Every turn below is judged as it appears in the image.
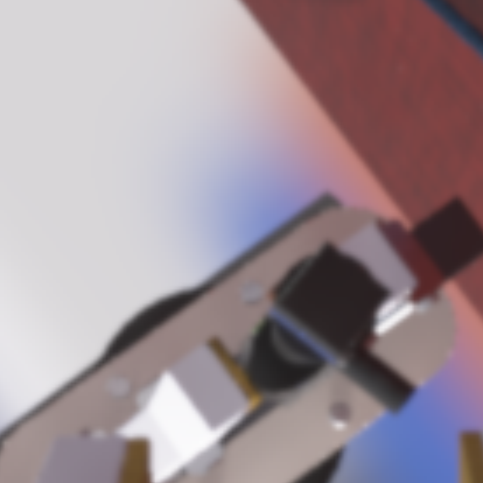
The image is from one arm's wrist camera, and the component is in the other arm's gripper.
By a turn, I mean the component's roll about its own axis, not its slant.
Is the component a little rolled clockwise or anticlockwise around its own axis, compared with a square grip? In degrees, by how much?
Anticlockwise, 15 degrees
